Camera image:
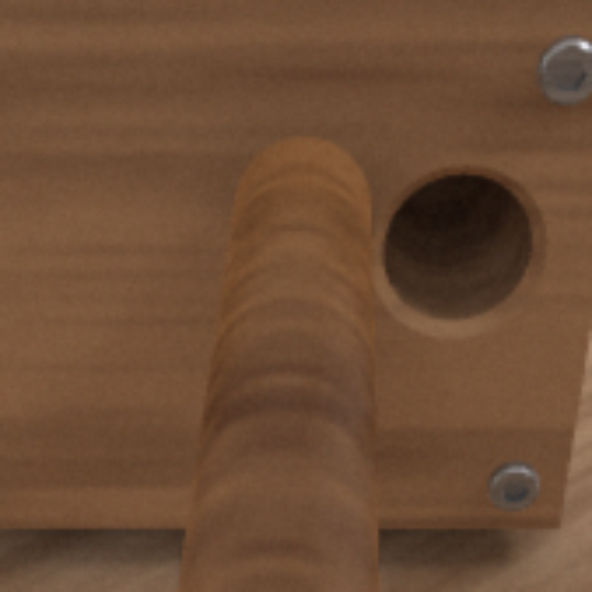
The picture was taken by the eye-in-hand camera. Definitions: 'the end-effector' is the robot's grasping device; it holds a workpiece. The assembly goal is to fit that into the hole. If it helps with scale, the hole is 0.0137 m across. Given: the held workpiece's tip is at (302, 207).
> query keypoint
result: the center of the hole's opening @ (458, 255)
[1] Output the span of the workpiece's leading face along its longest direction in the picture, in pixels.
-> 139 px

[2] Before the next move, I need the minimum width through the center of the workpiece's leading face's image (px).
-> 136 px

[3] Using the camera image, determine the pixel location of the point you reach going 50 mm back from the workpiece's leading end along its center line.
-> (284, 506)

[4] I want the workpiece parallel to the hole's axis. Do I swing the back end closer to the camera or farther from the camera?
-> farther

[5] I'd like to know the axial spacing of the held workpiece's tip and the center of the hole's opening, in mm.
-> 1 mm

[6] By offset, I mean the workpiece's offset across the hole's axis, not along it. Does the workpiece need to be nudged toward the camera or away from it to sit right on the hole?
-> Away from it

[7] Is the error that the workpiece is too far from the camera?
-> No

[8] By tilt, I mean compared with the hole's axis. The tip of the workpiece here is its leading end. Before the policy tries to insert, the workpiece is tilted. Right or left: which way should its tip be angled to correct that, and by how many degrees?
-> Left, 2 degrees

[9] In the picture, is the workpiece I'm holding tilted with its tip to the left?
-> No

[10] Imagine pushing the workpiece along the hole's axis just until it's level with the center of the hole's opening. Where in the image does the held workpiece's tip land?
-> (302, 202)

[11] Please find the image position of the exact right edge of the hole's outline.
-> (533, 242)

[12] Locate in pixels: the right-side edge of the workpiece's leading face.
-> (370, 196)

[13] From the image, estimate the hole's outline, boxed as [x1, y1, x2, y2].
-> [383, 180, 534, 325]

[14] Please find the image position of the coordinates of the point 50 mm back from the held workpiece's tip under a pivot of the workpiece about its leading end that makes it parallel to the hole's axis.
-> (316, 521)
